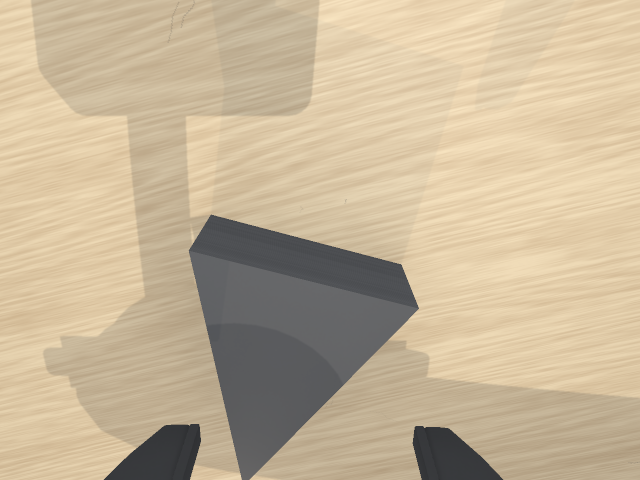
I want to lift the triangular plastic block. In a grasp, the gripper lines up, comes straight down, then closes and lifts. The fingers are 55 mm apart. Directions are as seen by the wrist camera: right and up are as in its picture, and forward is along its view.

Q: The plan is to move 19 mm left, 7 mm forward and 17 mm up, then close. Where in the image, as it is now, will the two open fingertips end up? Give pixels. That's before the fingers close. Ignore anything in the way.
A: (138, 359) and (340, 362)

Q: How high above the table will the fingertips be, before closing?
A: 24 mm

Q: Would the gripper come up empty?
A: Yes

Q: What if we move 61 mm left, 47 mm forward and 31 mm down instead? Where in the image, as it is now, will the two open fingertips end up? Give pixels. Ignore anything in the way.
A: (62, 463) and (216, 464)
